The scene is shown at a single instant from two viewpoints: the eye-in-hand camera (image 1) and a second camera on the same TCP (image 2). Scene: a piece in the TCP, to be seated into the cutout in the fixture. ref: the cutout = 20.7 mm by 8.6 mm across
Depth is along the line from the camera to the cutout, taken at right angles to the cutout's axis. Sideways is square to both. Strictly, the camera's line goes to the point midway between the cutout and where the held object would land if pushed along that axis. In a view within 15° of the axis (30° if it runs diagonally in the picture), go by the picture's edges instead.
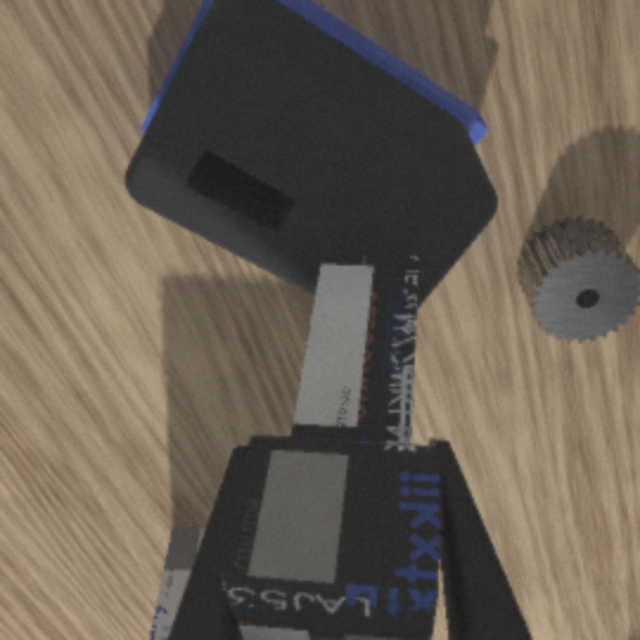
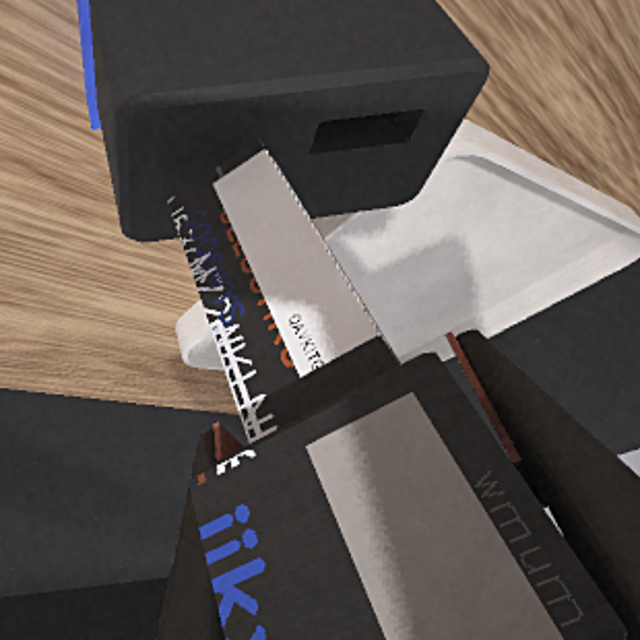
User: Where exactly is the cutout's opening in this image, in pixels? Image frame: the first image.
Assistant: (241, 193)
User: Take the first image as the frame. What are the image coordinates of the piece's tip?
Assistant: (370, 269)
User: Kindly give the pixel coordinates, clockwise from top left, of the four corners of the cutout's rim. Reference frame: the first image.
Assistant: (205, 149), (297, 201), (276, 234), (185, 184)
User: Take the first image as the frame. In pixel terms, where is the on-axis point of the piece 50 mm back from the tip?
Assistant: (348, 477)
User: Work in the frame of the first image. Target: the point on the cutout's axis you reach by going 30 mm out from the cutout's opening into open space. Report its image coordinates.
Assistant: (226, 268)
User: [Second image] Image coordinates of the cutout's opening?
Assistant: (366, 133)
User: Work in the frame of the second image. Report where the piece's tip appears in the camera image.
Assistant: (222, 183)
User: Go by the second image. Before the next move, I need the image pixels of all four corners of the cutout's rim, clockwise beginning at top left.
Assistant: (320, 122), (426, 109), (408, 142), (308, 156)
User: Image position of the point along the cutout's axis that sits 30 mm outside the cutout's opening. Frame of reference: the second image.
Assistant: (442, 265)
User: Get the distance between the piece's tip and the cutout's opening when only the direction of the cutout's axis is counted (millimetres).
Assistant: 6.0 mm
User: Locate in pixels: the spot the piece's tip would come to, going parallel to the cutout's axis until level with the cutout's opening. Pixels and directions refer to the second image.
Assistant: (214, 158)
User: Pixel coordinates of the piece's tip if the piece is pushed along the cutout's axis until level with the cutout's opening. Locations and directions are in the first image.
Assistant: (369, 255)
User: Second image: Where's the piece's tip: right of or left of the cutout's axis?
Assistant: Left
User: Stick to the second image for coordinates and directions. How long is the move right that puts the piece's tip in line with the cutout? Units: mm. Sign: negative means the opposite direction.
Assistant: +26.8
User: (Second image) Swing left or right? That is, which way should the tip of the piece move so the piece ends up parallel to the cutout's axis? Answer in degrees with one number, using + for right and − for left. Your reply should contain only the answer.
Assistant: +6
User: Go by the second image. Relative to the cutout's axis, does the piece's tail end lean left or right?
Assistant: Right
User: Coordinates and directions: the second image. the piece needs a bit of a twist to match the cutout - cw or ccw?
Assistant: cw
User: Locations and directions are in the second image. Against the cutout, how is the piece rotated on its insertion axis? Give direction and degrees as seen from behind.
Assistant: Anticlockwise 34°
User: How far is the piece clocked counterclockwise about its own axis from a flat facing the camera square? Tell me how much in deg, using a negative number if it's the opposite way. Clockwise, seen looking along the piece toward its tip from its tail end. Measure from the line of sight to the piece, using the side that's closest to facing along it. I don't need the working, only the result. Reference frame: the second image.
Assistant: +11
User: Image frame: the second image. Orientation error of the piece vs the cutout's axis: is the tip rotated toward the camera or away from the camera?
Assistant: Away
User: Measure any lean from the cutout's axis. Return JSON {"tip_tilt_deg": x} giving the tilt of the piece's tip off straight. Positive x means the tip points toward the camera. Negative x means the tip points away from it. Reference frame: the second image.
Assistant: {"tip_tilt_deg": -12}
